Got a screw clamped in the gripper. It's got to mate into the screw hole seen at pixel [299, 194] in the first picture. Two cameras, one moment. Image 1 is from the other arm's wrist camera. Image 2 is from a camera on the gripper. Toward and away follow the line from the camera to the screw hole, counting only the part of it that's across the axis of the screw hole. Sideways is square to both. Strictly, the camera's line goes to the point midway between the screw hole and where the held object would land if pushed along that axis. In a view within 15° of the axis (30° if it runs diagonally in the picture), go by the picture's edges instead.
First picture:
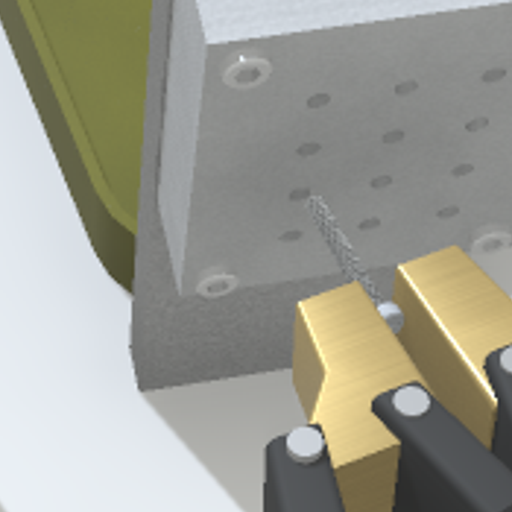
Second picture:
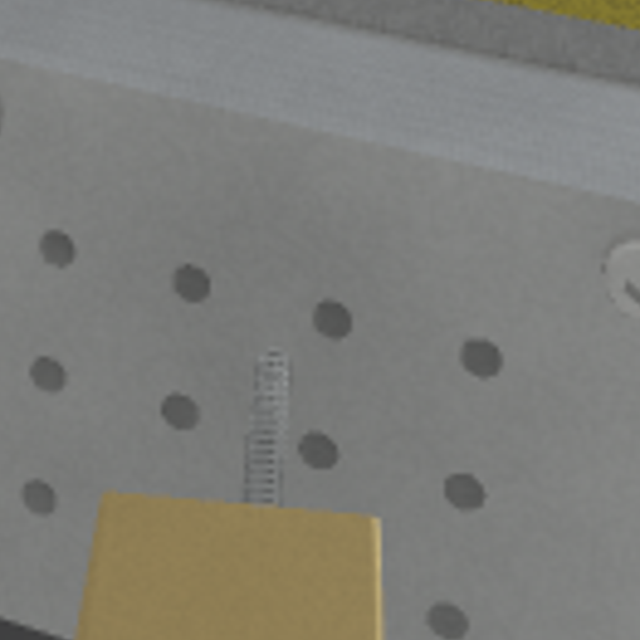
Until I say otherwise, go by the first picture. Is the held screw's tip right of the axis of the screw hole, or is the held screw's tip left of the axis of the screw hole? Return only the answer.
Right

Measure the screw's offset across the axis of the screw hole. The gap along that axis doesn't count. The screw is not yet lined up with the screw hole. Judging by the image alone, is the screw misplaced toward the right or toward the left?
Toward the right

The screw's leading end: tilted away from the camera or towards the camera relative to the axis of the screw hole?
Away

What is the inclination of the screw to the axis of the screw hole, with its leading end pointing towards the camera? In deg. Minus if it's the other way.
-7.5

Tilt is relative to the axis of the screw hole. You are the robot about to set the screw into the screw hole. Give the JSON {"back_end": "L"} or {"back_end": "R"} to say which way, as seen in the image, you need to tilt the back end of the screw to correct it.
{"back_end": "L"}

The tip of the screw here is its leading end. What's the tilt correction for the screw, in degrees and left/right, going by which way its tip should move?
12.0° right

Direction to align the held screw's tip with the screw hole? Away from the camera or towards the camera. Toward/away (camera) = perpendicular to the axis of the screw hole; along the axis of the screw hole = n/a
Away

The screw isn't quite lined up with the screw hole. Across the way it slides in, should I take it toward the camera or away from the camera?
away
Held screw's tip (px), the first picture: (314, 201)
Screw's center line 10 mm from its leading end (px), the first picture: (343, 252)
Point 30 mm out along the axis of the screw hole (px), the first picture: (346, 371)
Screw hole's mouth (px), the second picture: (191, 283)
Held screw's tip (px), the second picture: (274, 361)
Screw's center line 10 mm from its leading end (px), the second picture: (263, 478)
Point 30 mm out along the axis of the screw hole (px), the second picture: (56, 571)
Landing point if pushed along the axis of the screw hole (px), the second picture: (293, 306)
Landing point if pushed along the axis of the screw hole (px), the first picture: (303, 162)
